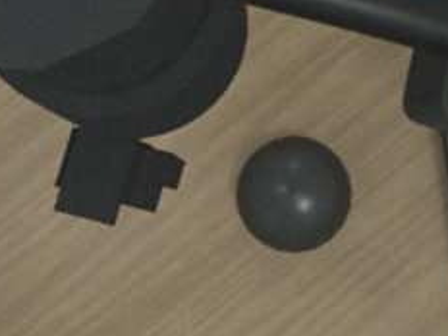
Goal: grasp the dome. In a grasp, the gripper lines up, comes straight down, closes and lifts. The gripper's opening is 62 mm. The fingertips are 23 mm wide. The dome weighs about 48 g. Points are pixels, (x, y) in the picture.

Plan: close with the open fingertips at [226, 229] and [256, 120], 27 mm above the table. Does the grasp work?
No
